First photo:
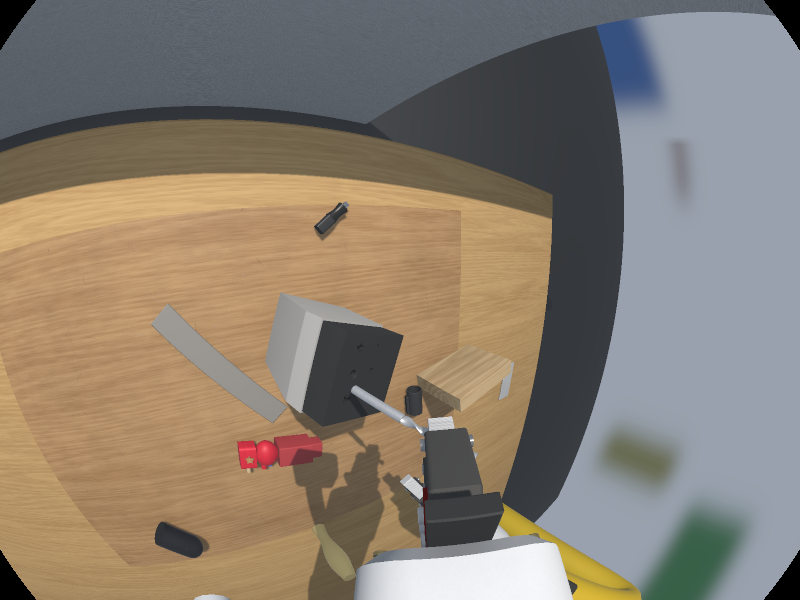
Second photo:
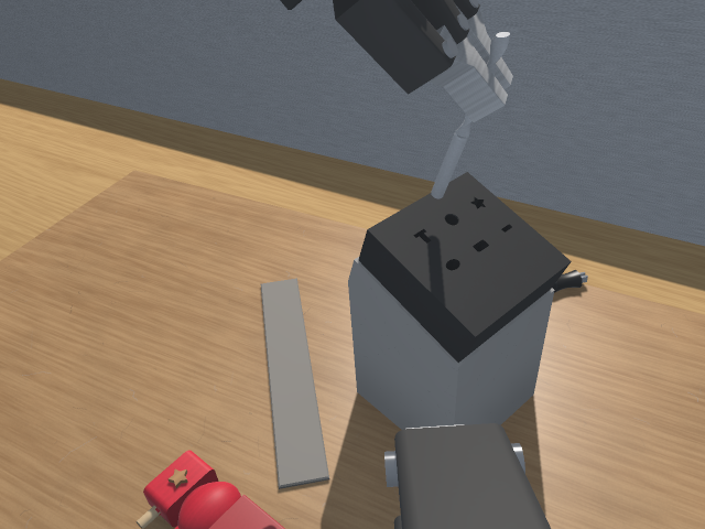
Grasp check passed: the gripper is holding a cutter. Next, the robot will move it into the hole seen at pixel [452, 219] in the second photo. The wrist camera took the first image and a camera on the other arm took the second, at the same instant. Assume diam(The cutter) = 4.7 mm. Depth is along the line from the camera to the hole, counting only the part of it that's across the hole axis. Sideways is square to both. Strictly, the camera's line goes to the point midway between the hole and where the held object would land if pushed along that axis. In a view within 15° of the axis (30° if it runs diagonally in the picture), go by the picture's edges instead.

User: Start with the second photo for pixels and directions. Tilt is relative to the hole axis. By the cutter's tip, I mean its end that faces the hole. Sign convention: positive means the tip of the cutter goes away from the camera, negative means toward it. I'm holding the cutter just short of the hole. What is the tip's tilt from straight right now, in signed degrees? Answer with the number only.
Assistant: 4.6
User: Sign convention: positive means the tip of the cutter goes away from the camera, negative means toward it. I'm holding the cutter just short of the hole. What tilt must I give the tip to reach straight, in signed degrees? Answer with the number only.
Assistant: -4.6
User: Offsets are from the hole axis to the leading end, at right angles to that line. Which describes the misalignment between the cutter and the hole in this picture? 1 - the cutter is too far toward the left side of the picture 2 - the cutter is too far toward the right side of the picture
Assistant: 1
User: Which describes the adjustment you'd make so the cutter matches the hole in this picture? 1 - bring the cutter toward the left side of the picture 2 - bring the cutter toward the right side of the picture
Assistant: 2
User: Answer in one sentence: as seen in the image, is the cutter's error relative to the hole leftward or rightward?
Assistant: Its error is leftward.
